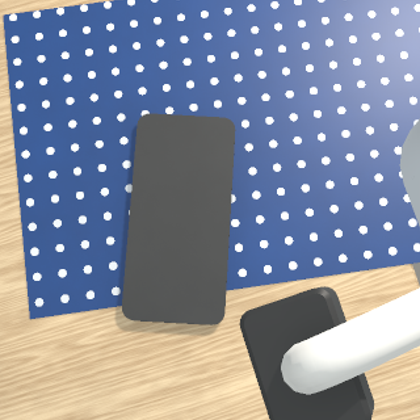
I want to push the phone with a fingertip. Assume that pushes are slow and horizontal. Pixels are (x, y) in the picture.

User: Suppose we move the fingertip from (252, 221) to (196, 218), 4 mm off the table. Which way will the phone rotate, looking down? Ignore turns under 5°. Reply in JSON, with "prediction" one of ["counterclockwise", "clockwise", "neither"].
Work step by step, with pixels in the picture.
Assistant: In the picture, it goes mostly left.
The center of mass is at (180, 217).
The push's line passes through the center of mass.
Pushing left, through the center of mass, slides it with almost no turn.
Answer: {"prediction": "neither"}
